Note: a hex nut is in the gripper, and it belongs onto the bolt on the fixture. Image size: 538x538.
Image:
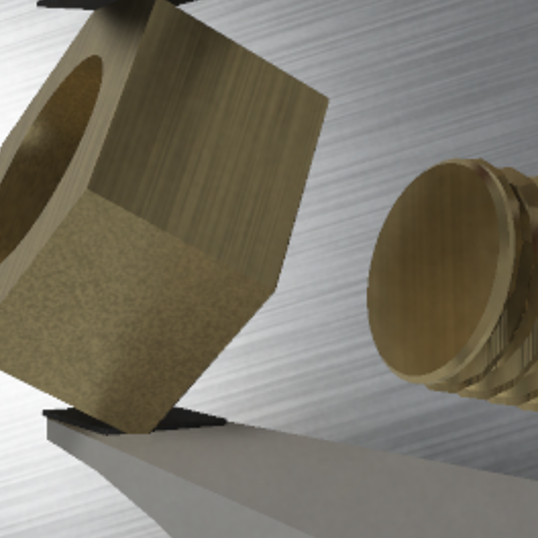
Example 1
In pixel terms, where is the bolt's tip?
(428, 268)
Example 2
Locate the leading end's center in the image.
(204, 252)
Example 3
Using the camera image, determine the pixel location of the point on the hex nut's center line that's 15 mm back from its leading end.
(83, 187)
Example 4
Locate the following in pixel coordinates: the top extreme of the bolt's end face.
(454, 163)
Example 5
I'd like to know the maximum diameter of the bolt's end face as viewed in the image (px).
217
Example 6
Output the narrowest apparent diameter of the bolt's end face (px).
124
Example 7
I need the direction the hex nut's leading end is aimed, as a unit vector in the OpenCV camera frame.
[0.84, 0.45, 0.29]
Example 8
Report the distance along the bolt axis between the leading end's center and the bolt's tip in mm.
17 mm
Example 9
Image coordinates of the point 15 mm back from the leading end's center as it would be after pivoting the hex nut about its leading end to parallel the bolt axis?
(74, 222)
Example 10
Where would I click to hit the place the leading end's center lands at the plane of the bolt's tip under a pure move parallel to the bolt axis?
(338, 284)
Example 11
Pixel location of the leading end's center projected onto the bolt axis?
(284, 232)
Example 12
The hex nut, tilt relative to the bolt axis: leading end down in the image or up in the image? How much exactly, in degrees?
14 deg down
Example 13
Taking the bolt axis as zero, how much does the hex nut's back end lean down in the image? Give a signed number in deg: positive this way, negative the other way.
-14
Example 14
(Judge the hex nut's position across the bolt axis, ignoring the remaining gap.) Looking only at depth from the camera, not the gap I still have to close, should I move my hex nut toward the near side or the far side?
Toward the near side.
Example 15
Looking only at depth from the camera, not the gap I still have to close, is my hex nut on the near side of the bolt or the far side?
It's on the far side.
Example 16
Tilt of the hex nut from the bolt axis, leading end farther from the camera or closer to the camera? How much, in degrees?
5 deg closer
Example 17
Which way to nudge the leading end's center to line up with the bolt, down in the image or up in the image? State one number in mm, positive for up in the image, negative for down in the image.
4
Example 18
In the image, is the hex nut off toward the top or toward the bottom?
Bottom
